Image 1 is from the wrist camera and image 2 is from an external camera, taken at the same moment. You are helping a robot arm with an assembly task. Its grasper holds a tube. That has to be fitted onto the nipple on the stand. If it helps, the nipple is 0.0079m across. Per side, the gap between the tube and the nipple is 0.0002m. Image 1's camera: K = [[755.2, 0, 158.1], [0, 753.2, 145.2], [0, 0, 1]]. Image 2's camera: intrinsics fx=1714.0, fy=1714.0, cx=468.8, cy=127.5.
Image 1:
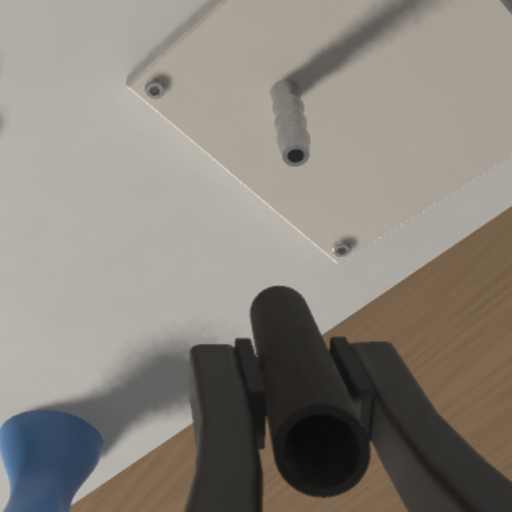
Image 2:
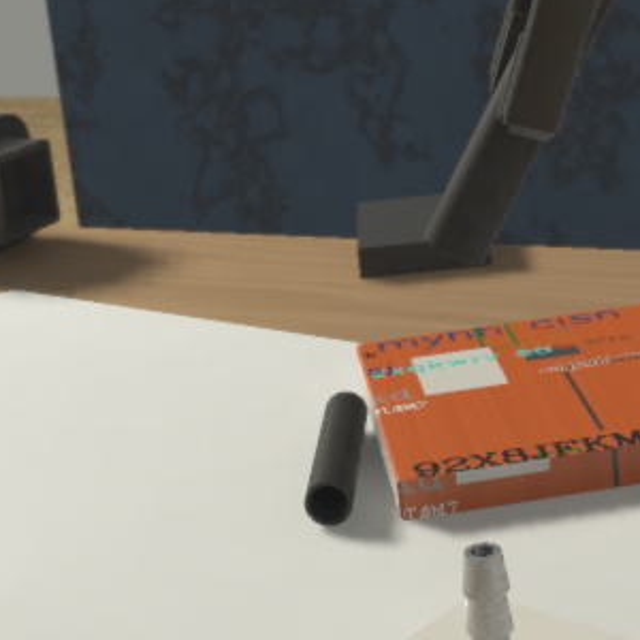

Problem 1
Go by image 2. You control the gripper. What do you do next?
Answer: Tilt the tube's rear end 31° left and 3° toward the camera, pivoting on its leading end. Move the tube 7.5 mm toward the camera. Then push it straight on.
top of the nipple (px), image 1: (295, 155)
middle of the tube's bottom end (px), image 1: (279, 314)
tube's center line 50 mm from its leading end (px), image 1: (318, 442)
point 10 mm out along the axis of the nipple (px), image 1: (300, 182)
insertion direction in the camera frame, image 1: [0.05, -0.58, 0.82]
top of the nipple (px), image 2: (482, 551)
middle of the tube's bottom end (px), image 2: (452, 250)
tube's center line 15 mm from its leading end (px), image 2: (493, 166)
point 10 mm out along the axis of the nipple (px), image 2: (477, 493)
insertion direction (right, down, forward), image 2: [0.09, 0.97, 0.22]
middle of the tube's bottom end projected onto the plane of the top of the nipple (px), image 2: (479, 530)
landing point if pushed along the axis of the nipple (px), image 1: (262, 154)
